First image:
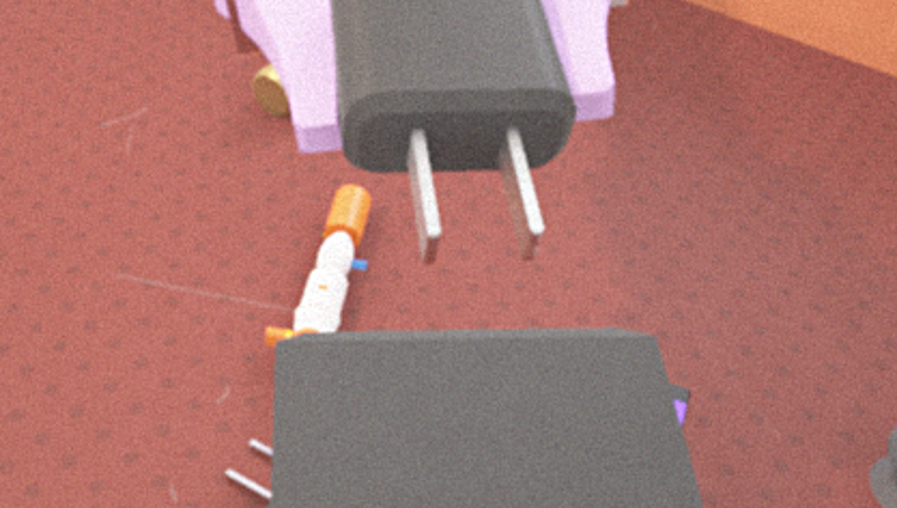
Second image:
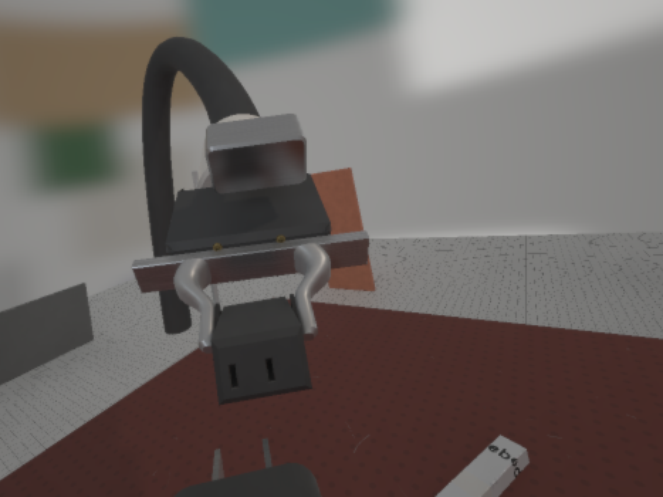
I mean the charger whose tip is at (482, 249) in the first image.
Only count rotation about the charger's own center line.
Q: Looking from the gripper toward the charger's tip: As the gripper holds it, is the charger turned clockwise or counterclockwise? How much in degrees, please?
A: 10° counterclockwise

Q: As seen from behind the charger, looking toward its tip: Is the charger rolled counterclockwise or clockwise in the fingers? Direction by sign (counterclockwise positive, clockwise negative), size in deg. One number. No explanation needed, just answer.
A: 10

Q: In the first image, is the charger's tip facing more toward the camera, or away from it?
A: toward

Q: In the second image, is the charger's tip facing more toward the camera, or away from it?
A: away
